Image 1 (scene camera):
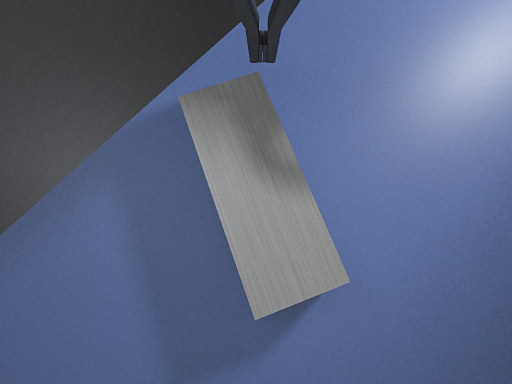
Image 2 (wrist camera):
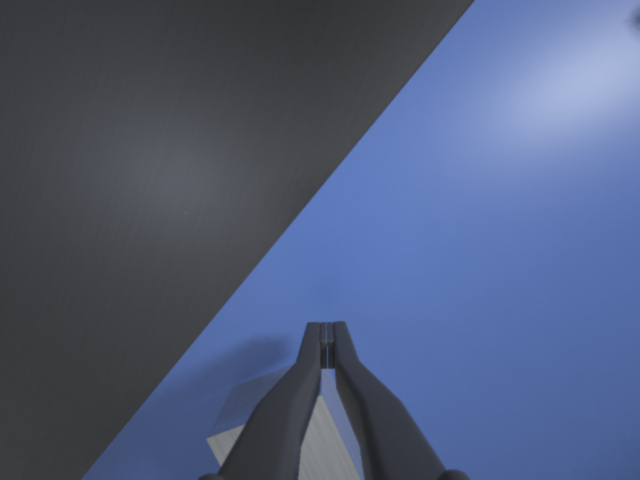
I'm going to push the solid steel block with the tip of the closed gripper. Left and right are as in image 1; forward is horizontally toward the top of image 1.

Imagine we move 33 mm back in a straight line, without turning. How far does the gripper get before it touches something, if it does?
About 15 mm
